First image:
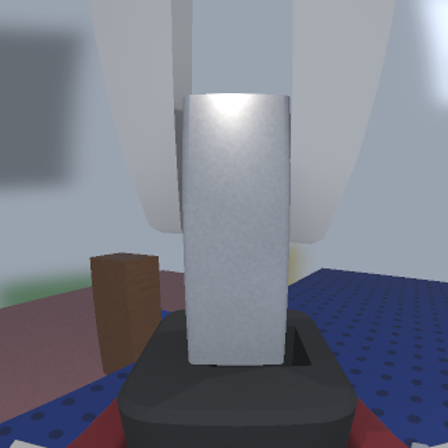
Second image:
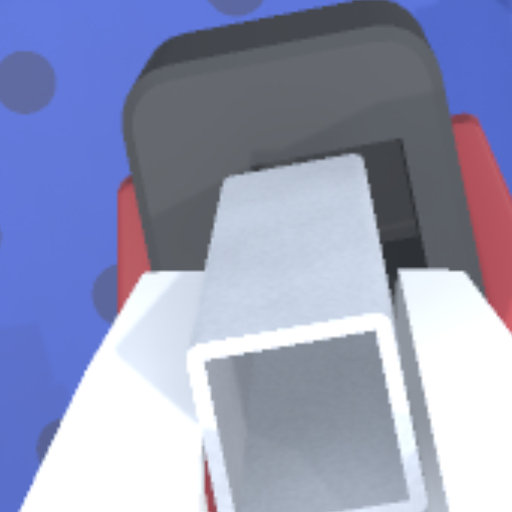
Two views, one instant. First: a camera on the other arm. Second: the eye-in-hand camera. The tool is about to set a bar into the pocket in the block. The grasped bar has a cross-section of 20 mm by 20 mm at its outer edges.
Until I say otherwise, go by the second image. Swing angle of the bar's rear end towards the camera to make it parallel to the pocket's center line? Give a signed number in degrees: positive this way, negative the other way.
-0.2

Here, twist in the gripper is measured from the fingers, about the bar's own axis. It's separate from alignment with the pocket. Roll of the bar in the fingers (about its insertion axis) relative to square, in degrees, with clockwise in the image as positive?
-11.2°

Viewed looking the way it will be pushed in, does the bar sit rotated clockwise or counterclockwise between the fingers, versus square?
counterclockwise

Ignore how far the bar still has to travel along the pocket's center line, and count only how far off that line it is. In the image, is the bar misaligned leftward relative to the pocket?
Yes

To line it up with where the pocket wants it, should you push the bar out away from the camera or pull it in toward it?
Pull in

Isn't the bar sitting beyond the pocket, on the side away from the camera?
Yes
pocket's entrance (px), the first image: (258, 344)
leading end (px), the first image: (236, 344)
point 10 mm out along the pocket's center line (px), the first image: (259, 304)
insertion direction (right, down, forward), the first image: [0.00, 0.97, 0.24]
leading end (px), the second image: (305, 235)
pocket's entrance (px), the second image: (340, 226)
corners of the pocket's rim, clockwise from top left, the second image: (250, 165), (401, 137), (431, 287), (280, 314)
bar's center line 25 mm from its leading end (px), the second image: (305, 309)
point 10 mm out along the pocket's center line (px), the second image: (343, 253)
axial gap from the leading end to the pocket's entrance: 0.2 mm
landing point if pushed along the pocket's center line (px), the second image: (305, 234)
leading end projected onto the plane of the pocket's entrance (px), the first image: (236, 344)
